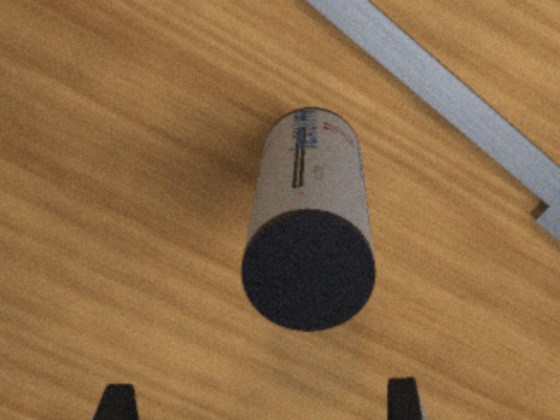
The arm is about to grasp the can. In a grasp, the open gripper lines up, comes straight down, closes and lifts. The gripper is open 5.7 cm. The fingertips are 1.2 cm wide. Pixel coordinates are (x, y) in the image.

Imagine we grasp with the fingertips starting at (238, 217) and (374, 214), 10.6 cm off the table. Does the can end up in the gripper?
Yes.
